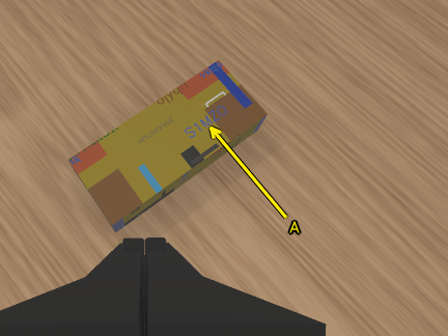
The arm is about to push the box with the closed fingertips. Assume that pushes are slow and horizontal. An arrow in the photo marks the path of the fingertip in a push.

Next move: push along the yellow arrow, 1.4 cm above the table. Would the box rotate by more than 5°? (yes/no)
yes
